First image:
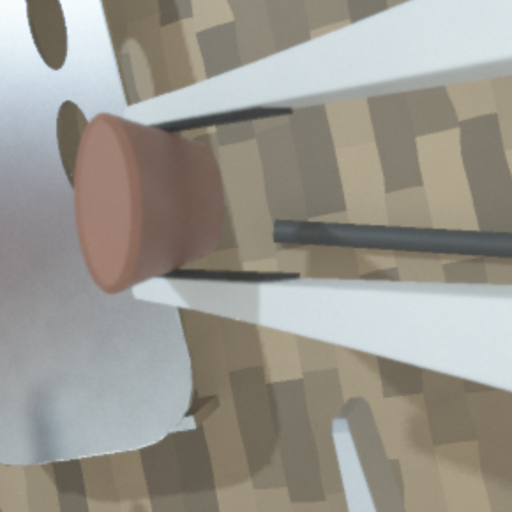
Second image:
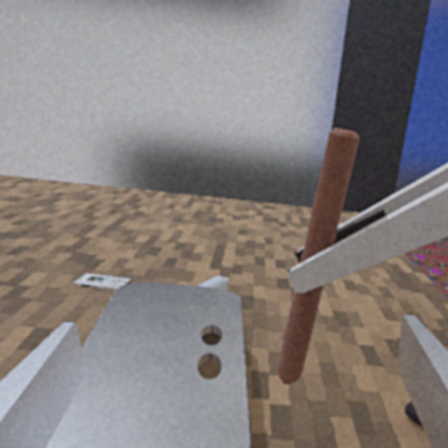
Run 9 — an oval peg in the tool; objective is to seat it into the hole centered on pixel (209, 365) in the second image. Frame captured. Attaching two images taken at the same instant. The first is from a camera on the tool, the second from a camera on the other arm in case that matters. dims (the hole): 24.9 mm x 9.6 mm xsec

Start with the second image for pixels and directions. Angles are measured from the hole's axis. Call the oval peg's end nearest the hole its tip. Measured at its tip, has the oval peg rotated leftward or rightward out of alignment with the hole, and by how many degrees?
Leftward, 4.9°
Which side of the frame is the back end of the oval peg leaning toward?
Right
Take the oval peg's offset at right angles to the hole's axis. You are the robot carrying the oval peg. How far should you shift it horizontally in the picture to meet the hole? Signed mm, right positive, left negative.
-30.0 mm
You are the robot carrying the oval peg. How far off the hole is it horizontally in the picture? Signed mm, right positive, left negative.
+30.0 mm
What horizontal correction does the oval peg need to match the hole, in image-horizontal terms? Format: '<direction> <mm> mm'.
left 30.0 mm
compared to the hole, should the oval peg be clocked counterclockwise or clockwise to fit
counterclockwise
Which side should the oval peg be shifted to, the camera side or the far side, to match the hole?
The far side, 17.1 mm.
